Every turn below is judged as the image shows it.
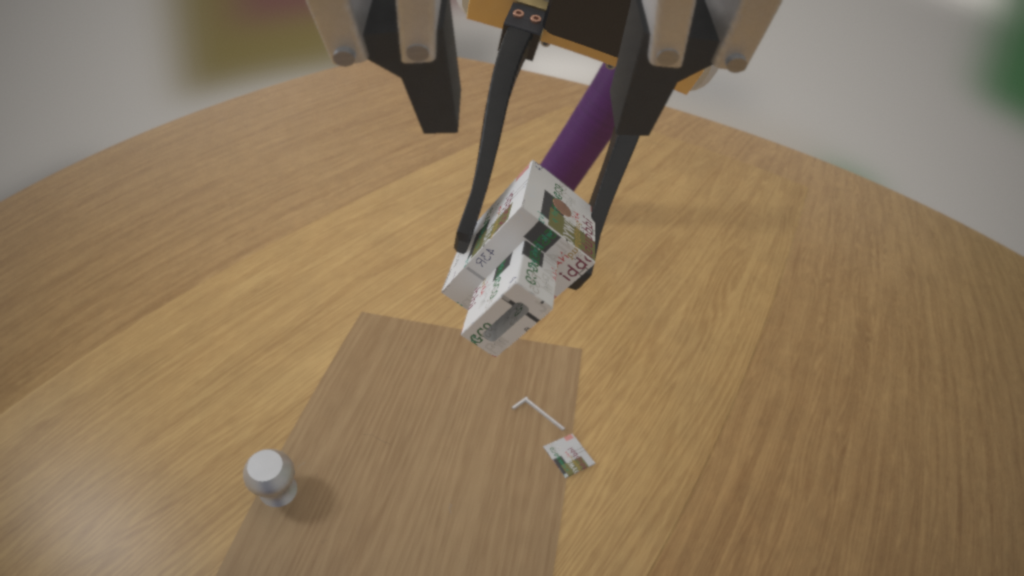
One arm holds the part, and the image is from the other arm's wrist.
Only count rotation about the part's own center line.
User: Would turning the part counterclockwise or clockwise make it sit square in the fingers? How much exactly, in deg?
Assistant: Counterclockwise, 21.5 degrees
